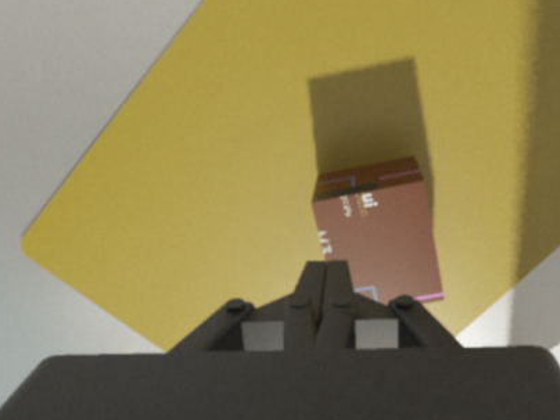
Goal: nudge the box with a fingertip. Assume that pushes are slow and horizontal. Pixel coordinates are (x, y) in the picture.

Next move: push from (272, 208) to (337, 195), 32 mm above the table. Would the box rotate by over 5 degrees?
Yes.
